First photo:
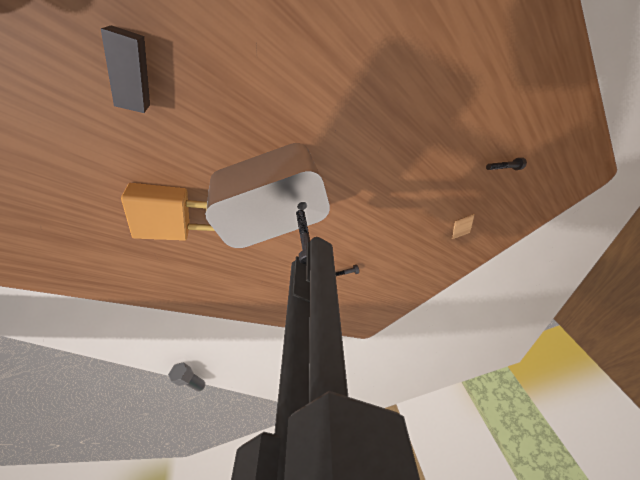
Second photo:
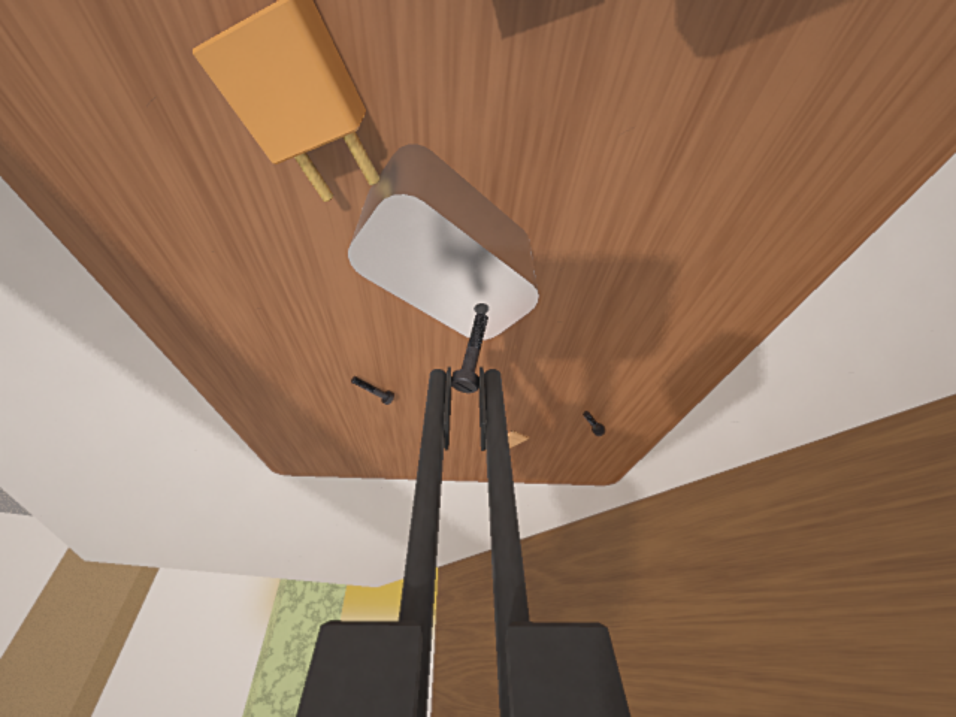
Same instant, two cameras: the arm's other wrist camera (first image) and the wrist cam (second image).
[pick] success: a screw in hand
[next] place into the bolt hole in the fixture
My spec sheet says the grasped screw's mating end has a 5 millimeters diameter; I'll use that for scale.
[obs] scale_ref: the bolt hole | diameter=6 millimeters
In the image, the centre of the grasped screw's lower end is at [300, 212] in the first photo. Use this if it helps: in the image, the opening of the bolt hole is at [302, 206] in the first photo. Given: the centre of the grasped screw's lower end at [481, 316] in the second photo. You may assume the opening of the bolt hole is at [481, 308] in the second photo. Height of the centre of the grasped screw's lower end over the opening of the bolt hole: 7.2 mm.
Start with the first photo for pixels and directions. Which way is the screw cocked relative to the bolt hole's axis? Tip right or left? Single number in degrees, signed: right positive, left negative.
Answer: 5
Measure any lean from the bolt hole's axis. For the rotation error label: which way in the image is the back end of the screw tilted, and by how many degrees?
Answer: Left, 5°
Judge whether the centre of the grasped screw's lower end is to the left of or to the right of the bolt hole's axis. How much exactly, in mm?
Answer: 2.1 mm left
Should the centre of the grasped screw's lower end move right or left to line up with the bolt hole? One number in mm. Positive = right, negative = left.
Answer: 2.1
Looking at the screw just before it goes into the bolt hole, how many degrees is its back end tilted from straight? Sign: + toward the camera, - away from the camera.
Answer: -13°
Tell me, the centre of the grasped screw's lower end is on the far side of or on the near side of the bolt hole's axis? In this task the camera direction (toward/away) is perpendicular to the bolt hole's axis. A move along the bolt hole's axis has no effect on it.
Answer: near side
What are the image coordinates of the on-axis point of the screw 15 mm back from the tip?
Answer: [304, 235]
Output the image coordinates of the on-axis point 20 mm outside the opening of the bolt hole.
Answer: [309, 229]
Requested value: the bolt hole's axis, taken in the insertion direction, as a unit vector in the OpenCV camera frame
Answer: [-0.21, -0.70, 0.69]
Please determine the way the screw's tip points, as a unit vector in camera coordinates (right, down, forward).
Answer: [-0.17, -0.84, 0.51]
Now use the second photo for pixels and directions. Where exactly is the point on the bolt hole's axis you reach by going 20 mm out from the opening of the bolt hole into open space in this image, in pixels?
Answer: [482, 348]
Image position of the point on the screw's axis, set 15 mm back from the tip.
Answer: [473, 350]
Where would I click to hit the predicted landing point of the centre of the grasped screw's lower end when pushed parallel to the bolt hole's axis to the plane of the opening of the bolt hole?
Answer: [481, 303]
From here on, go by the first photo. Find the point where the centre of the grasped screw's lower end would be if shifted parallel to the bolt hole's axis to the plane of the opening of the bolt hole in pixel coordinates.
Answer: [297, 204]
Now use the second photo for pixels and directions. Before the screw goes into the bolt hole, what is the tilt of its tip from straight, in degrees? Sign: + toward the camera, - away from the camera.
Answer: +5°
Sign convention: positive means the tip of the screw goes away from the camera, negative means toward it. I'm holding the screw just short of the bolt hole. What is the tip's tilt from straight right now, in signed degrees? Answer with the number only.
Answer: -5
